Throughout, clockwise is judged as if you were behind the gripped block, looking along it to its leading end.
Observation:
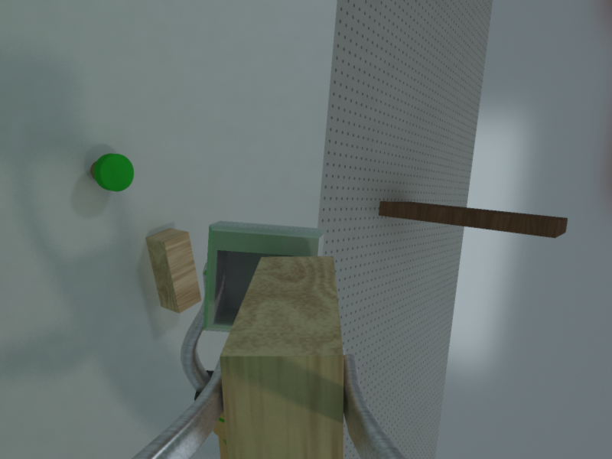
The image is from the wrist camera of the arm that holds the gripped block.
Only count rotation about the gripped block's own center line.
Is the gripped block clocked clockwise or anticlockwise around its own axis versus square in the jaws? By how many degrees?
Anticlockwise, 3°
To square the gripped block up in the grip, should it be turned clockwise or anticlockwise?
Clockwise
